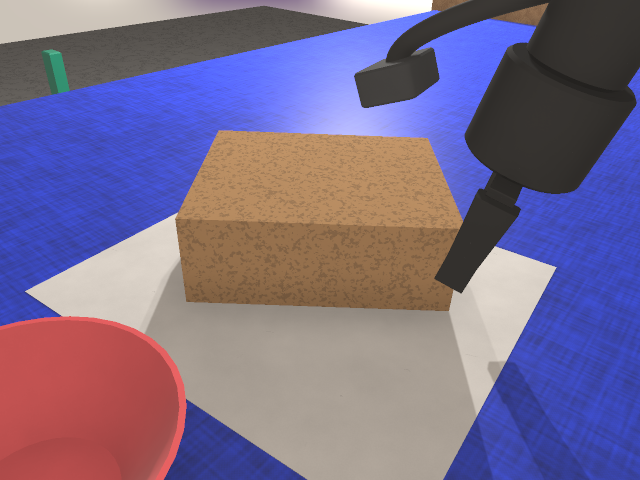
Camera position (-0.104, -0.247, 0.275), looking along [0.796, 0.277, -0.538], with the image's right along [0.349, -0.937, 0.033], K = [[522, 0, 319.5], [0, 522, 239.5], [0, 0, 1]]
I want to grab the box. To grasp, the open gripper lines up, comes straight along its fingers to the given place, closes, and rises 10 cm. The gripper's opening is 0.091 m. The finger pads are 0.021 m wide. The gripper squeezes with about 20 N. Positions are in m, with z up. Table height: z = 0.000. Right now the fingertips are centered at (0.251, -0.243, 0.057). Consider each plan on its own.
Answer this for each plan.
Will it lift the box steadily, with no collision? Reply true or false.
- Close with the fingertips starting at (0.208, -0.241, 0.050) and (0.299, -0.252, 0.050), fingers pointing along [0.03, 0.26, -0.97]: false
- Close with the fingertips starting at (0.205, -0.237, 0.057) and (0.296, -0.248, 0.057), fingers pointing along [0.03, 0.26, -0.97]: false
